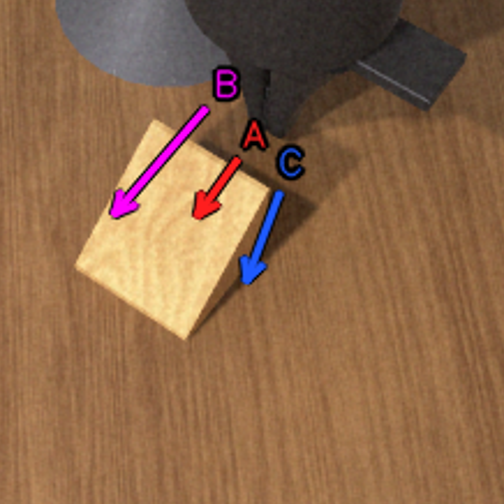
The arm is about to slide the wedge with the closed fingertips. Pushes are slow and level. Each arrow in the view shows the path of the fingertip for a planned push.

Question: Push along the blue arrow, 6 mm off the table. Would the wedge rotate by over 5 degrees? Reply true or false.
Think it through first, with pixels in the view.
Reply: The push goes from [279, 194] to [246, 279].
In the view, it goes mostly down.
The center of mass is at [181, 224]. Projected to the push's height, it's at [180, 235].
The push's line passes right of the center of mass.
Pushing down, right of the center of mass, turns it clockwise.
Answer: true
